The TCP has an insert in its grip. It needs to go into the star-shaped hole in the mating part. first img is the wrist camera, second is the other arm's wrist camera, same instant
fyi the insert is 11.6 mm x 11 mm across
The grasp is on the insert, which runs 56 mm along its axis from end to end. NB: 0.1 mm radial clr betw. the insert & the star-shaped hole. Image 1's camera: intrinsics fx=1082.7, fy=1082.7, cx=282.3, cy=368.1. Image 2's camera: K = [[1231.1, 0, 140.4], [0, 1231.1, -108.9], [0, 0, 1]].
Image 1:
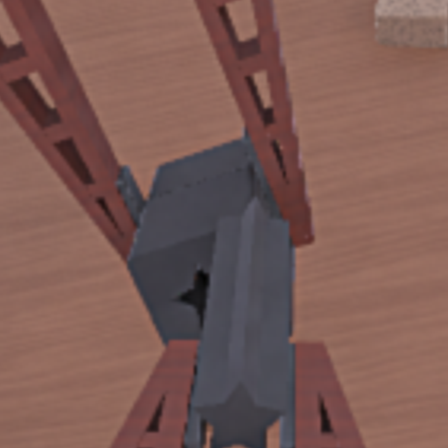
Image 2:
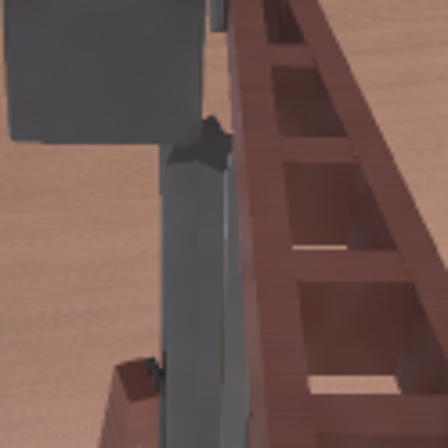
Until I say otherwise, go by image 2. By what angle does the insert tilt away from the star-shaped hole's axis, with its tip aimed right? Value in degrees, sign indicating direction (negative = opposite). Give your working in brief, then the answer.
Tip at (203, 143)
50 mm back along its center line: (199, 440)
If it were straight, that would be at (193, 437)
The difference has a component of 5.9 px right
At about 7.36 px/mm, that's 5.9 / 7.36 = 0.8 mm
Its tail end leans asin(0.8 / 50) = 1° that way, so its tip points left
Final answer: -1

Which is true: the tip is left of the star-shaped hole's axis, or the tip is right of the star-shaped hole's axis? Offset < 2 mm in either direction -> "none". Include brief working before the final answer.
Tip at (203, 143), star-shaped hole at (108, 85)
Gap along the axis ≈ 0.9 mm
Pushed straight in, it lands at (203, 137)
Its miss has a component of 96.0 px right
Scale that way ≈ 8.24 px/mm
Offset = 96.0 / 8.24 = 11.7 mm
Final answer: right

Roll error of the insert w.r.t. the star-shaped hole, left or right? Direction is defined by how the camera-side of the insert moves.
right

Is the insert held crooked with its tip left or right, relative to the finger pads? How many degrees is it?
0°

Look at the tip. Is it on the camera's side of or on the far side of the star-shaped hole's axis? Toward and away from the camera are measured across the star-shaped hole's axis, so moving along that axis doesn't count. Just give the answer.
camera's side

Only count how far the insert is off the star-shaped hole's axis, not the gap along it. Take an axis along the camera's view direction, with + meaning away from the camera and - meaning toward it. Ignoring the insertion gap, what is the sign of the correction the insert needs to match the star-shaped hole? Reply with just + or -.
+
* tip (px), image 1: (253, 230)
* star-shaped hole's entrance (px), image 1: (211, 299)
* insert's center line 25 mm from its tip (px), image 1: (248, 301)
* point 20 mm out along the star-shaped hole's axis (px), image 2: (109, 209)
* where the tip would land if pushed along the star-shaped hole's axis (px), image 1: (254, 228)
